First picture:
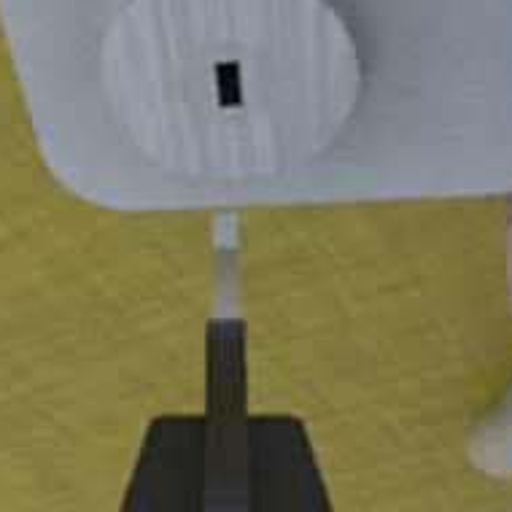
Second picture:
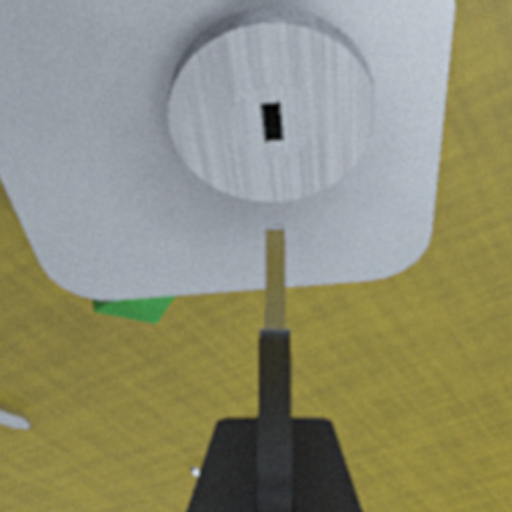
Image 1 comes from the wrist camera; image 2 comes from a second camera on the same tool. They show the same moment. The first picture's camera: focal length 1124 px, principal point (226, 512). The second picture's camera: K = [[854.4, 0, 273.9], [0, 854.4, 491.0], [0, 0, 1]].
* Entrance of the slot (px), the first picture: (228, 84)
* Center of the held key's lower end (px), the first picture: (225, 219)
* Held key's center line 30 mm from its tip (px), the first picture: (226, 451)
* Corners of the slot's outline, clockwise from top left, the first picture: (213, 61), (239, 60), (243, 106), (218, 107)
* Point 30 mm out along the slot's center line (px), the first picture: (222, 292)
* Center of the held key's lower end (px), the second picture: (275, 227)
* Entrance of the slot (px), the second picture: (272, 122)
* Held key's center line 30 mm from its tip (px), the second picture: (274, 430)
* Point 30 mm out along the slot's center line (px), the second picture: (277, 283)
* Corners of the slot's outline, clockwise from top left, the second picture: (259, 103), (280, 101), (284, 140), (264, 141)
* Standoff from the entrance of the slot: 20 mm
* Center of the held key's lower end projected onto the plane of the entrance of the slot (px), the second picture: (271, 122)
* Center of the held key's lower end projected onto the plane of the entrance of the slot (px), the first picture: (229, 83)
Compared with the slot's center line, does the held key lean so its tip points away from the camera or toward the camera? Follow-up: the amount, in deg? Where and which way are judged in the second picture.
Toward, 4 degrees
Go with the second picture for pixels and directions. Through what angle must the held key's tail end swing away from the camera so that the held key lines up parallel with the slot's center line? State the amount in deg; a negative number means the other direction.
-4
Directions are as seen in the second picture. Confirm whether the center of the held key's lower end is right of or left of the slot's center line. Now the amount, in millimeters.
0 mm
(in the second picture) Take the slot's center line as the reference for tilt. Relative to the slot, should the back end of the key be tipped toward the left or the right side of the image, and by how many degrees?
Toward the right side, 2 degrees
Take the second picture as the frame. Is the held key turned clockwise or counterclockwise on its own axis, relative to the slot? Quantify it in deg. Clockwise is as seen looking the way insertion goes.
Clockwise, 5 degrees
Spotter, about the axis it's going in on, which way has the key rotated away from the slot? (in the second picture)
Clockwise
